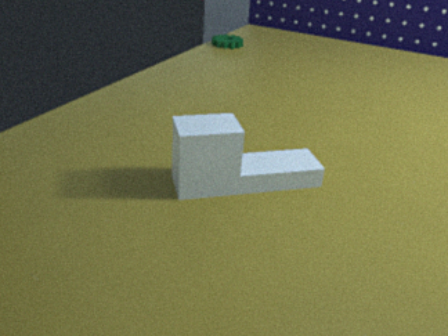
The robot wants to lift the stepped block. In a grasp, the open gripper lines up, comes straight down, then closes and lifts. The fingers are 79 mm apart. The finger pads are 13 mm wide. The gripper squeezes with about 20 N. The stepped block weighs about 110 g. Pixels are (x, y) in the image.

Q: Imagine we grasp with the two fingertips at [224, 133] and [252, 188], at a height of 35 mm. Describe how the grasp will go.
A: It's held firmly, and lifts cleanly.
